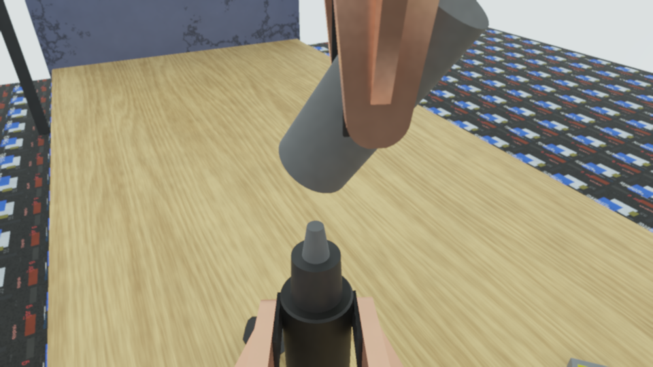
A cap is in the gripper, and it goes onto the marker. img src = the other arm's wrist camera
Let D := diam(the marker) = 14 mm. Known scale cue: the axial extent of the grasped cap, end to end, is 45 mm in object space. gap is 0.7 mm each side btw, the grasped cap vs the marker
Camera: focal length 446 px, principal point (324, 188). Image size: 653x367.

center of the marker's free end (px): (315, 225)
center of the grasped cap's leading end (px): (313, 162)
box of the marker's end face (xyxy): [306, 220, 324, 231]
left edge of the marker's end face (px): (306, 226)
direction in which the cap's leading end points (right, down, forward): [-0.49, 0.57, 0.67]
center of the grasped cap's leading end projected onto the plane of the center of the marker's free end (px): (314, 218)
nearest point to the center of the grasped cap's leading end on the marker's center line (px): (314, 169)
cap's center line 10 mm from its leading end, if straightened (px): (312, 121)
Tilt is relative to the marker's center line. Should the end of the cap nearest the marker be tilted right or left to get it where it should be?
right
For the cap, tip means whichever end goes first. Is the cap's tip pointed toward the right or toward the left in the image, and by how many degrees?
Toward the left, 29°
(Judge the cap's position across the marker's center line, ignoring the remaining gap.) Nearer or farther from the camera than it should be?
farther
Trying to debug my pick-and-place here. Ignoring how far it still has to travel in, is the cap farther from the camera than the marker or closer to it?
Farther
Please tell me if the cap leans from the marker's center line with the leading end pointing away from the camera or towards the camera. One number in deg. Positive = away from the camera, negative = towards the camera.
17
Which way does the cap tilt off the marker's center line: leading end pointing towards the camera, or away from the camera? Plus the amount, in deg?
away, 17°
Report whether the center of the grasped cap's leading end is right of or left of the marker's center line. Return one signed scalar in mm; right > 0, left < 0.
0
